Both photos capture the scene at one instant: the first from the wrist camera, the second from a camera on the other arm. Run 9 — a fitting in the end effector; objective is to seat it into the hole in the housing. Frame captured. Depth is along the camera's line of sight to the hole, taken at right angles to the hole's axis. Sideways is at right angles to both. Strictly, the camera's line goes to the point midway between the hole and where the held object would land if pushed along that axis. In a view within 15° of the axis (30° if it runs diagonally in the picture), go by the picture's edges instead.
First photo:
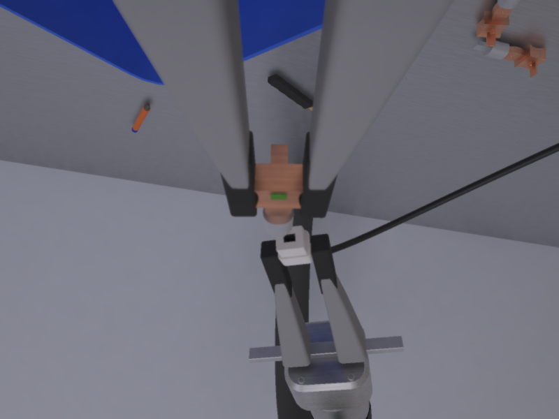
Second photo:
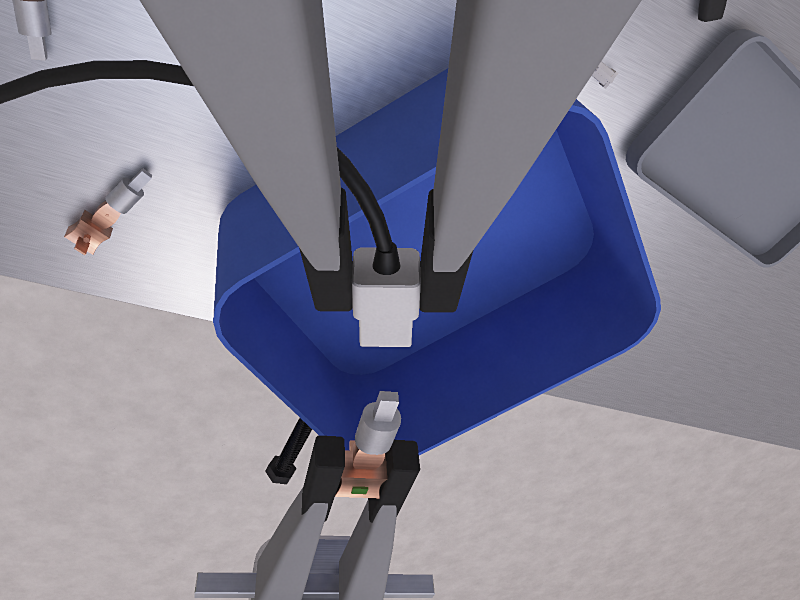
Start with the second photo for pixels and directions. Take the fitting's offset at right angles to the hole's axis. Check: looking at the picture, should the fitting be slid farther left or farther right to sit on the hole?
Farther left

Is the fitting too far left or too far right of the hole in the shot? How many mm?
Right, 1.4 mm

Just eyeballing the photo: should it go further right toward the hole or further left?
It should go further left.

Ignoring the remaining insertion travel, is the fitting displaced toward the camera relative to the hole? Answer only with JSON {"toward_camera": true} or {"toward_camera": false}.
{"toward_camera": true}

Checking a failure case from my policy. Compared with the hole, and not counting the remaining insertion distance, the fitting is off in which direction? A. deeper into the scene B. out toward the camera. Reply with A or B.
B

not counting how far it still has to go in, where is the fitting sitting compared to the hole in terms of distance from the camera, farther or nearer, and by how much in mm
nearer, 4.8 mm

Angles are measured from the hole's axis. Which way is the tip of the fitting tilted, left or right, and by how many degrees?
Right, 12 degrees

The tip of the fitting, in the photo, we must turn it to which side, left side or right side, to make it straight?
left

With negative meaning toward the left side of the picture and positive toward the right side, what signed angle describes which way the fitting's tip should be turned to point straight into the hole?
-12°
